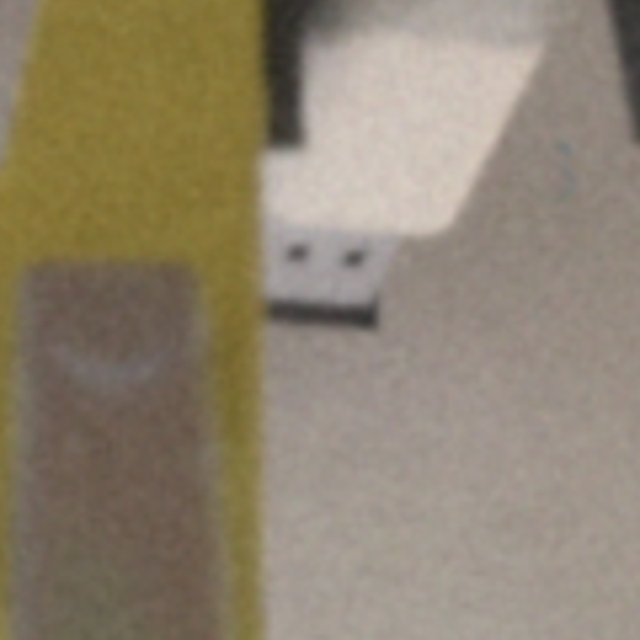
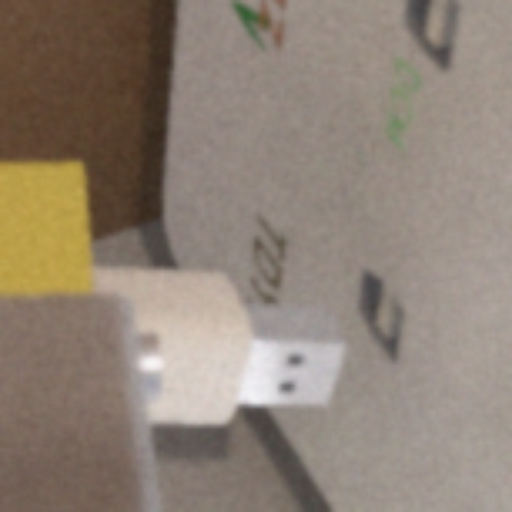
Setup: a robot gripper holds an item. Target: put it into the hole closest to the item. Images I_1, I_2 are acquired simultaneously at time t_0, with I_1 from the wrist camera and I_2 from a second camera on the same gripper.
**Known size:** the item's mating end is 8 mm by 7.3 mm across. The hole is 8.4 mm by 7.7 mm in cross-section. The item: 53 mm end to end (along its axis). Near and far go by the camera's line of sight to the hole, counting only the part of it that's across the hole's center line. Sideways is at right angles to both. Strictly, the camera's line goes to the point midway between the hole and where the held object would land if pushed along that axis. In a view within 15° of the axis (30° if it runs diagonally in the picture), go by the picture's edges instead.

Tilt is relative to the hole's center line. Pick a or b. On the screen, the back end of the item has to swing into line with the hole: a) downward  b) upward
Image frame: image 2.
a

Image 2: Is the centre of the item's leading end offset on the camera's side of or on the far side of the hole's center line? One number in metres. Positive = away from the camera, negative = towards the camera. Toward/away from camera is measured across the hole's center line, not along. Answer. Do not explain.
-0.0004

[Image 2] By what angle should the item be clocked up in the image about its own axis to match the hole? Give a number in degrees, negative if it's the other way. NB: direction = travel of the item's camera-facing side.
-6

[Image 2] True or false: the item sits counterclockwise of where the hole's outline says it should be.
True.

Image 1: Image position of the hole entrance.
[317, 268]

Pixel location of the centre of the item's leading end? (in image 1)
[303, 249]

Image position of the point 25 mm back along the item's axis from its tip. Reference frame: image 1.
[403, 21]

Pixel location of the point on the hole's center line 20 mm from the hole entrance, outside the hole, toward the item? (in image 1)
[318, 152]

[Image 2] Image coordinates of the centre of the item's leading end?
[325, 350]

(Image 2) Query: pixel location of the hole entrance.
[379, 312]

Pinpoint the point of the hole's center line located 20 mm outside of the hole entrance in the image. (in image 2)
[225, 363]

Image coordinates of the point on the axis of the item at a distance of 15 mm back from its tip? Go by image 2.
[199, 346]

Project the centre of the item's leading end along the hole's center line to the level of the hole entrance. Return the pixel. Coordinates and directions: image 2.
[388, 329]

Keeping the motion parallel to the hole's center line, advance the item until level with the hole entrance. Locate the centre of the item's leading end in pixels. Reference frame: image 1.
[303, 293]
